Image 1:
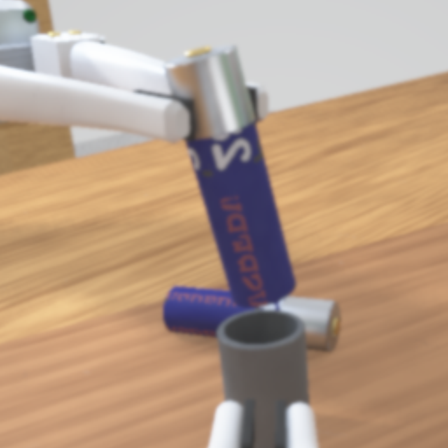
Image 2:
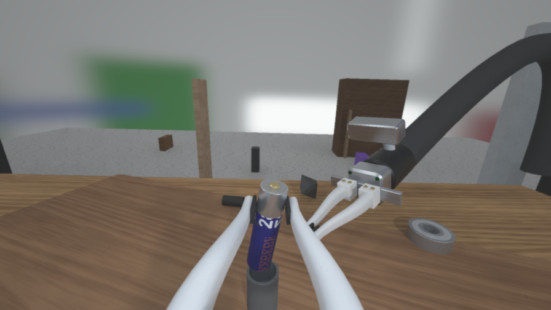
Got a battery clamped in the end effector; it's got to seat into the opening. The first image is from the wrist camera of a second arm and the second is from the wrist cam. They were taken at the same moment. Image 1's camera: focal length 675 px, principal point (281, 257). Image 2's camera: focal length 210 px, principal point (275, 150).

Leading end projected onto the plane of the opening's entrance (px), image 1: (267, 322)
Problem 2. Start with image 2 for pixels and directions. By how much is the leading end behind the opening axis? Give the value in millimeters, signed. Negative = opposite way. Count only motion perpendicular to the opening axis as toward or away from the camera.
-0.3
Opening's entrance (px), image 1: (261, 327)
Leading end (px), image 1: (264, 292)
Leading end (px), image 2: (258, 260)
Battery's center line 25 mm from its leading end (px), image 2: (264, 234)
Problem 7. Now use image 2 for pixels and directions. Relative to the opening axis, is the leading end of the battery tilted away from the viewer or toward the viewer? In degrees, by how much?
6° away
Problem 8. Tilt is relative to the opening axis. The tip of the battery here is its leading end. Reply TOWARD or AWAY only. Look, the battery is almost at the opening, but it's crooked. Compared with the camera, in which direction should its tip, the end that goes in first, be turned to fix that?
TOWARD
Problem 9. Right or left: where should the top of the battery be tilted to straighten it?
left
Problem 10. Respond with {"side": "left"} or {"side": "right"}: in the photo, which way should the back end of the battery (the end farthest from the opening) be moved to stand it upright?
{"side": "left"}
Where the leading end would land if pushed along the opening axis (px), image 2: (258, 270)
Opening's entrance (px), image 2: (262, 270)
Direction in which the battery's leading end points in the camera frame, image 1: [0.23, 0.89, 0.39]
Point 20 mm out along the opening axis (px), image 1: (255, 259)
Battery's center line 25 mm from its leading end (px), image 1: (241, 208)
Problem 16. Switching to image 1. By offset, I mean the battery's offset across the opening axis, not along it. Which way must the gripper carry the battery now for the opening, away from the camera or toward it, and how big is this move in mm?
Toward the camera, 2.5 mm.
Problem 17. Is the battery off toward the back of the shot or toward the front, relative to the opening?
Toward the back
